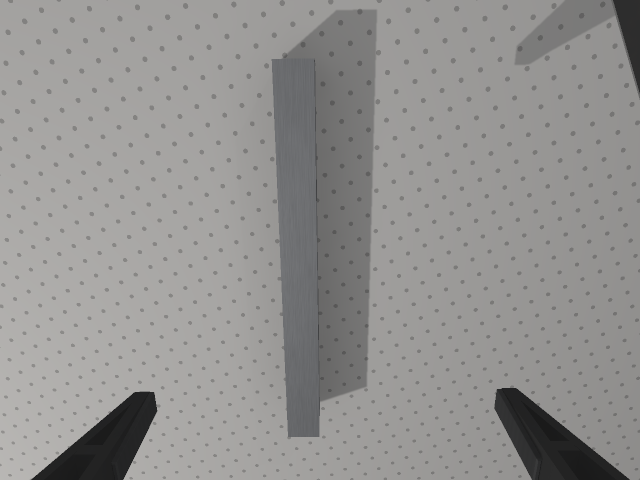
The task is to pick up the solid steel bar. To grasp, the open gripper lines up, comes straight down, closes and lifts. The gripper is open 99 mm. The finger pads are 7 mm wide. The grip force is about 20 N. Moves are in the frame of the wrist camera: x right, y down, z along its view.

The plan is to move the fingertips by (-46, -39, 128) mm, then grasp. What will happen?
It's held firmly, and lifts cleanly.

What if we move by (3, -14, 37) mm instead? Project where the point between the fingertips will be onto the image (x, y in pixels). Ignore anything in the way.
(333, 326)

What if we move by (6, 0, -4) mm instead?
(345, 404)
